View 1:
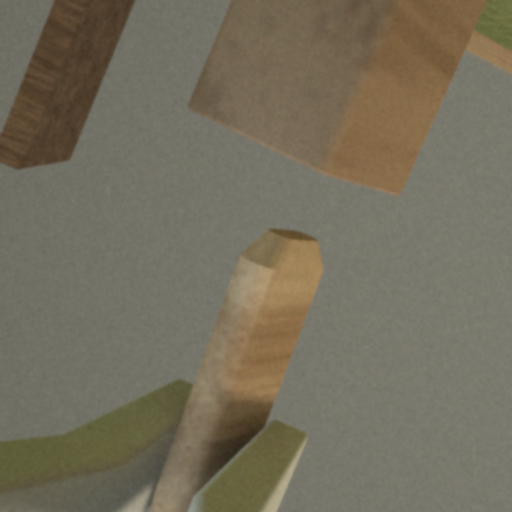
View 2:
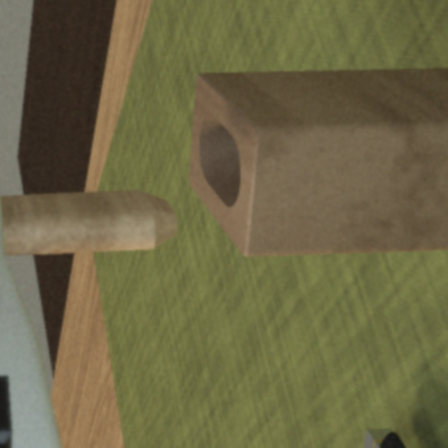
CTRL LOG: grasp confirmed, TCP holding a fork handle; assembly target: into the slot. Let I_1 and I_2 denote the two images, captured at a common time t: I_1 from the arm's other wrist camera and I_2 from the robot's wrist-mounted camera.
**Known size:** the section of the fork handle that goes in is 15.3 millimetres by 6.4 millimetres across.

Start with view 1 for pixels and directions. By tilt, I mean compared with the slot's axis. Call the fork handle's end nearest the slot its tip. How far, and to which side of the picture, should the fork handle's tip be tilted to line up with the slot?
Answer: 3.3° to the right
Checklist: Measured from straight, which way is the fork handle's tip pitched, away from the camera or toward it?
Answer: The tip is pitched 1.7° toward the camera.
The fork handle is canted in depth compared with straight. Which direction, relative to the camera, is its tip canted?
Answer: Toward the camera
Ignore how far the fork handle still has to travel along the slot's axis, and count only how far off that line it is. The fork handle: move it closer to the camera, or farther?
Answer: Farther
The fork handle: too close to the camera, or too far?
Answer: Too close
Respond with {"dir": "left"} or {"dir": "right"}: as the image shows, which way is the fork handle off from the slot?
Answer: {"dir": "right"}
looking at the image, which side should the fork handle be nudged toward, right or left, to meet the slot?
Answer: left
